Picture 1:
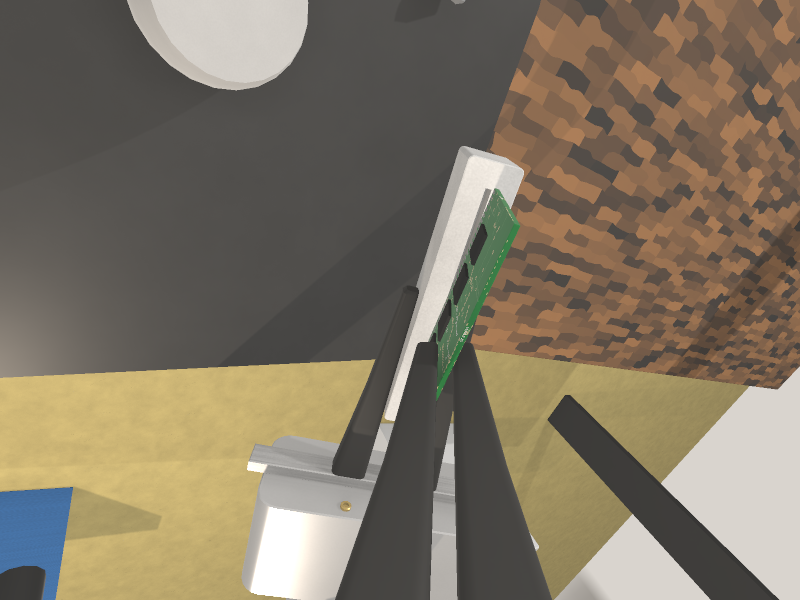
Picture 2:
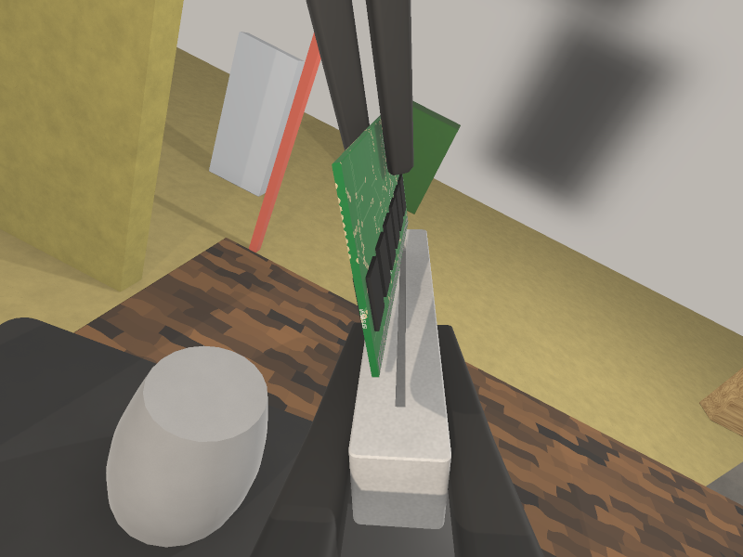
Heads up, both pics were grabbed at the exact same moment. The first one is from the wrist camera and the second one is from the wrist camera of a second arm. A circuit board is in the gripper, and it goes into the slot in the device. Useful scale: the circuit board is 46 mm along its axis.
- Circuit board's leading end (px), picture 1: (444, 308)
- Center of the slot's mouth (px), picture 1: (446, 307)
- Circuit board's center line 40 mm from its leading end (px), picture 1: (443, 368)
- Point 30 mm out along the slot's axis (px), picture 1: (457, 351)
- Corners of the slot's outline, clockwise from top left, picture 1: (483, 193), (489, 195), (416, 398), (411, 397)
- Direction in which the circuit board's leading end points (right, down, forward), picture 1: [0.09, -0.41, 0.91]
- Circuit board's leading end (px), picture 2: (395, 276)
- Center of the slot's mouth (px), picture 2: (402, 295)
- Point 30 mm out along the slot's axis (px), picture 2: (404, 203)
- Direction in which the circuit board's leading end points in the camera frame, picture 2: [0.15, 0.88, 0.46]
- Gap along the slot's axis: 0.0056 m
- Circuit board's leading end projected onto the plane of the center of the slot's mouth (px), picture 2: (395, 291)
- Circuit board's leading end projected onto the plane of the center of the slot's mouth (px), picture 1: (442, 301)

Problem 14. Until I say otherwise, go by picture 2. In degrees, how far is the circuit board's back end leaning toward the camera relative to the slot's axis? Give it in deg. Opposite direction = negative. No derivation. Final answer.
-1

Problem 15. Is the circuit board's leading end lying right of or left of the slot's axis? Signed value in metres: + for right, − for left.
-0.0021

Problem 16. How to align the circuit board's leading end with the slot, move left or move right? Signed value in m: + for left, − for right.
-0.0021

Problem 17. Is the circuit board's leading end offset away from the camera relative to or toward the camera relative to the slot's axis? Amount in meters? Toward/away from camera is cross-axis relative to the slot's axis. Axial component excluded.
Away, 0.0021 m

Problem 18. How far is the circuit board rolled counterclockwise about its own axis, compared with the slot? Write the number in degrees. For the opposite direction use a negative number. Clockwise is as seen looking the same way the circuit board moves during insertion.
-4

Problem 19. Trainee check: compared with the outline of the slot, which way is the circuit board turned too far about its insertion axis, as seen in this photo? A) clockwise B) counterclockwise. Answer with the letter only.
A

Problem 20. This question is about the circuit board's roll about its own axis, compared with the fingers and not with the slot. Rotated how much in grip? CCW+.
-21°

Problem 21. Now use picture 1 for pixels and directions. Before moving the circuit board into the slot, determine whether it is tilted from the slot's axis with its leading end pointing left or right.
Right

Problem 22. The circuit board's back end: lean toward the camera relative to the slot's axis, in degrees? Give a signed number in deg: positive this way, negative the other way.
4

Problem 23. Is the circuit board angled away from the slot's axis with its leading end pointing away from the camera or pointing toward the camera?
Away

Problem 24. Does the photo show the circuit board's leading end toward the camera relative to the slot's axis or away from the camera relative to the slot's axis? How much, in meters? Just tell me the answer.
Toward, 0.0029 m

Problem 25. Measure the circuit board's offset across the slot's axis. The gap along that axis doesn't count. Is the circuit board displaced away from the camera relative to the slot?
No
